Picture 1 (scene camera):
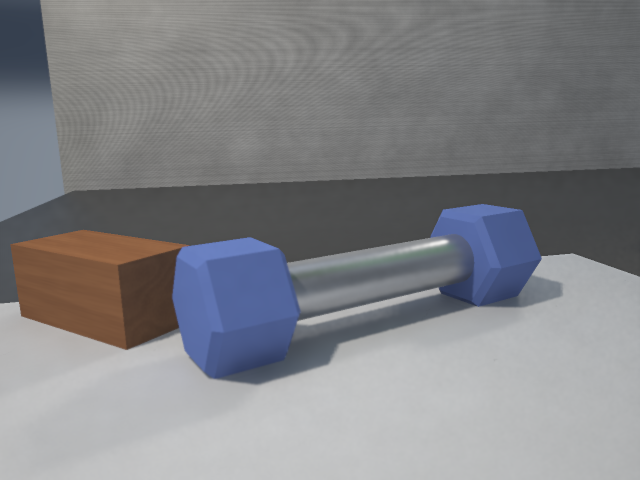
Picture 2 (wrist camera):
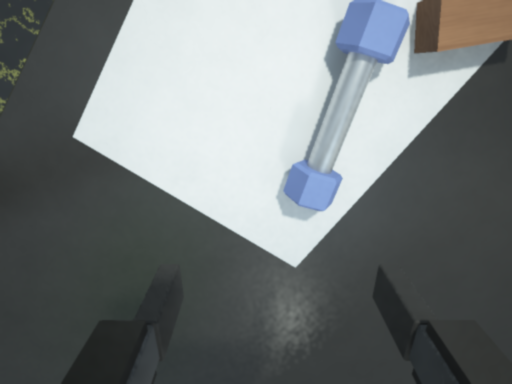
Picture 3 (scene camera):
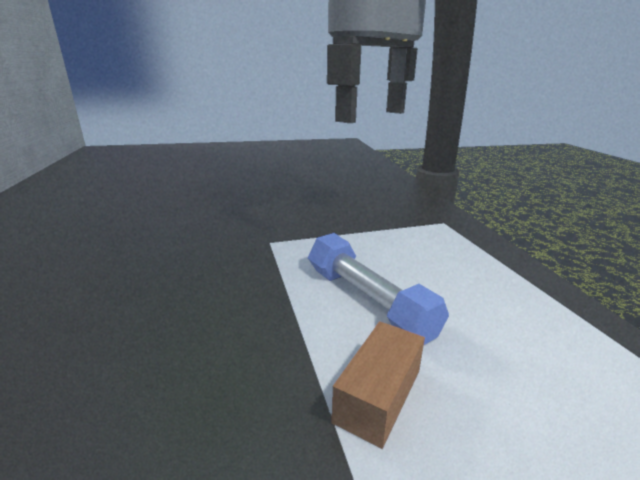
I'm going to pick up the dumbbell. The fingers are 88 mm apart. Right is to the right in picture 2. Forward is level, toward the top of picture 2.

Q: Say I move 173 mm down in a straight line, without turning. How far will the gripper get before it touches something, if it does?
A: About 134 mm
